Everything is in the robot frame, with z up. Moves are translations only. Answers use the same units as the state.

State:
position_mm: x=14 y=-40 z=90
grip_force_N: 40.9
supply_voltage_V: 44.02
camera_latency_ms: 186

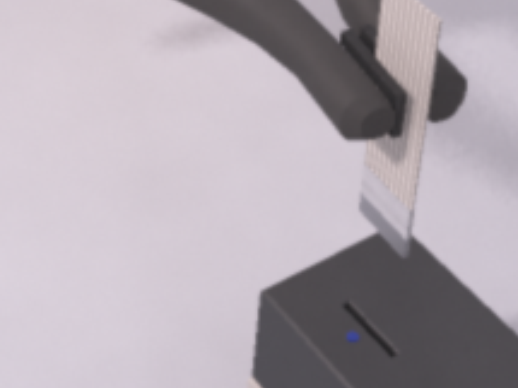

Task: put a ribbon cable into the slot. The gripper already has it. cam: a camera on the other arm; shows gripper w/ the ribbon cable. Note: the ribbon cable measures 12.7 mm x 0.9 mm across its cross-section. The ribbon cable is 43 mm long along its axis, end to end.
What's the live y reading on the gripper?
-40 mm
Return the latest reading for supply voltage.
44.02 V
